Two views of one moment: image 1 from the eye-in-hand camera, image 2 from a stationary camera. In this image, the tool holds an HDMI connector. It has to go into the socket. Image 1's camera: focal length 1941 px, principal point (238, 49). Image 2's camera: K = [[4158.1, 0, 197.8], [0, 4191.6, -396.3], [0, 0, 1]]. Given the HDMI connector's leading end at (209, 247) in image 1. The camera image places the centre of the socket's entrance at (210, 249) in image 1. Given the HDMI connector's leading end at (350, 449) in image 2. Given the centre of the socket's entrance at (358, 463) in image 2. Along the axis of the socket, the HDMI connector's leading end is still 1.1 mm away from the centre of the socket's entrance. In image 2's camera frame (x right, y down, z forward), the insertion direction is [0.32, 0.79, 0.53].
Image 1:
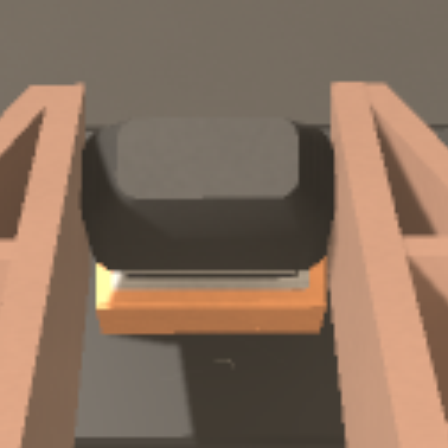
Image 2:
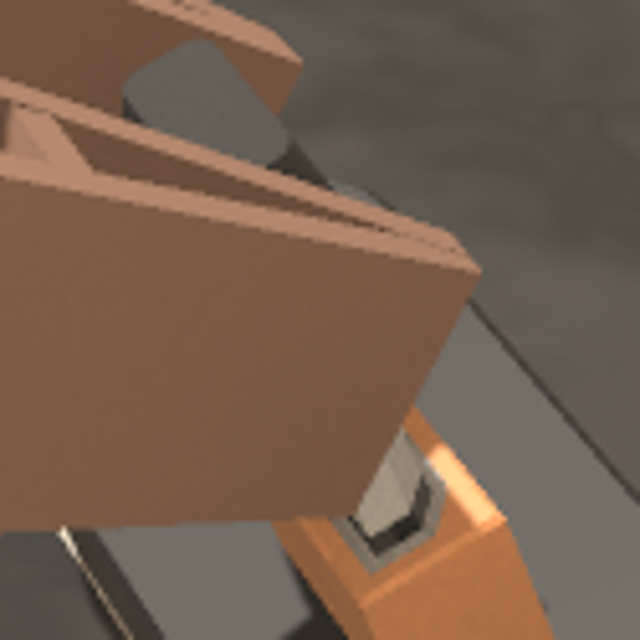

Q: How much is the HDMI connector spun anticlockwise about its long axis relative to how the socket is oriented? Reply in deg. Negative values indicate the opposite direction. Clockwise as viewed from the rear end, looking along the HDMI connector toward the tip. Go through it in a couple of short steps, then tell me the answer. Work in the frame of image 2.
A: Across its tip, its midline runs from (317, 469) to (383, 429)
Matched to the socket, that would run from (317, 469) to (383, 429)
So it's rolled about 0°
Final answer: 0
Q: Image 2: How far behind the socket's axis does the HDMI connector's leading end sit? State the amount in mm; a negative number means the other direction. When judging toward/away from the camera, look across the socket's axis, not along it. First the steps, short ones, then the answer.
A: Image 2: tip at (350, 449), socket at (358, 463)
Image 1: tip at (209, 247), socket at (210, 249)
Let g be the gap along the axis, d the offset away from image 2's camera, and s the offset to the right in image 2
s ≈ -0.1 mm
In image 2 it looks 0.9 mm out along the axis: 0.72 g + 0.69 d = 0.9
In image 1 it looks -0.1 mm across the axis (right is positive): -0.99 d + 0.17 s = -0.1
Solving: g = 1.2 mm, d = 0.1 mm
Final answer: 0.1
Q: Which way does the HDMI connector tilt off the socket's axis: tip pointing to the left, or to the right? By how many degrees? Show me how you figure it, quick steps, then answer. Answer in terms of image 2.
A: Tip at (350, 449)
20 mm back along its center line: (243, 201)
If it were straight, that would be at (243, 202)
The difference has a component of 0.0 px to the right
At about 18.13 px/mm, that's 0.0 / 18.13 = 0.0 mm
Its rear end leans asin(0.0 / 20) = 0° that way
Final answer: 0°
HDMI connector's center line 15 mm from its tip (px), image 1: (208, 200)
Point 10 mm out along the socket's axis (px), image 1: (210, 220)
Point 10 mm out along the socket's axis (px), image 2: (306, 342)
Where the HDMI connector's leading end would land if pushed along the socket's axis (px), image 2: (356, 463)
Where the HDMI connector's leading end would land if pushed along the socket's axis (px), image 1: (209, 250)
